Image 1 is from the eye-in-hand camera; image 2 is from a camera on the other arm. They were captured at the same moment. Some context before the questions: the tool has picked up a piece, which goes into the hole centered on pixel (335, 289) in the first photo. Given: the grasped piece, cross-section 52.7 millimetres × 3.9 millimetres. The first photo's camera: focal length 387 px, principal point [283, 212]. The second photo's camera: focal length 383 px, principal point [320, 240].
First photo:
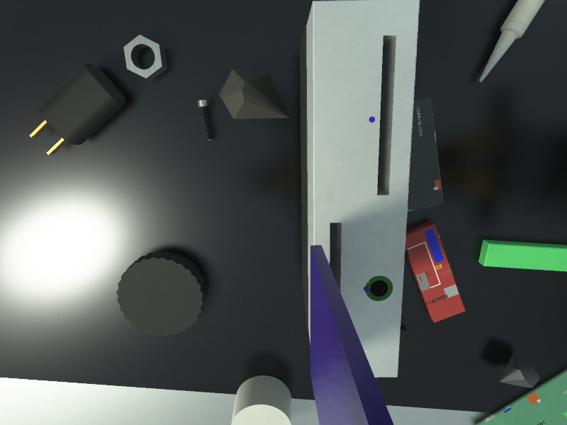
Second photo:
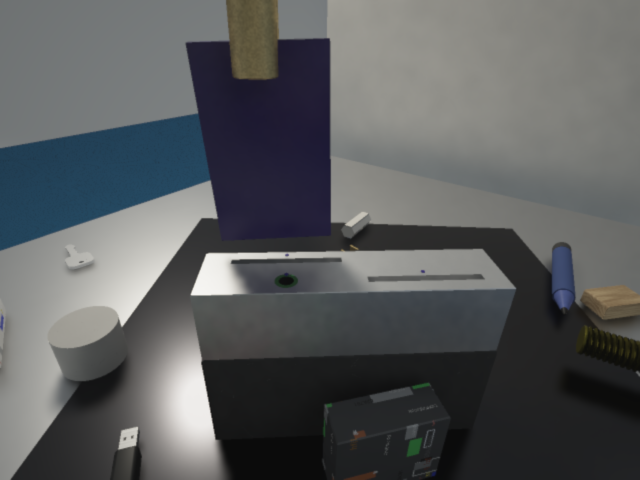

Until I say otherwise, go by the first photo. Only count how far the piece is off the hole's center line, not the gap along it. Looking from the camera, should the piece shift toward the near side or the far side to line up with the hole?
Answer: Near side
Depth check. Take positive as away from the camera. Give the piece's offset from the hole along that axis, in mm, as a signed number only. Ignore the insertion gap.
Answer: +3.0
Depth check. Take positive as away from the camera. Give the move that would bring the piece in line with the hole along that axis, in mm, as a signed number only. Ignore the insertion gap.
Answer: -3.0
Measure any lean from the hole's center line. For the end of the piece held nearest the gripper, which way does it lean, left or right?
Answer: right
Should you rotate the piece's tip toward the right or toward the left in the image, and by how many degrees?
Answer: Toward the right, 3°
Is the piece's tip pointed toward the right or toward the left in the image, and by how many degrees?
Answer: Toward the left, 3°
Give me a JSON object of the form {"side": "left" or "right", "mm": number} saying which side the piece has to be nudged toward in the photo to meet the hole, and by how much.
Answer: {"side": "right", "mm": 9.0}
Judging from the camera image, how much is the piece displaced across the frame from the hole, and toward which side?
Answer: 9.0 mm toward the left
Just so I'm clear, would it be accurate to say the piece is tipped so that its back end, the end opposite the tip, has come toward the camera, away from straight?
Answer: No
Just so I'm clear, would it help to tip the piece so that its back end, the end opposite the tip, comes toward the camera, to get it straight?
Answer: Yes
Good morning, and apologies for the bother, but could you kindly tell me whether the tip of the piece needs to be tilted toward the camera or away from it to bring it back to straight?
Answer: Away
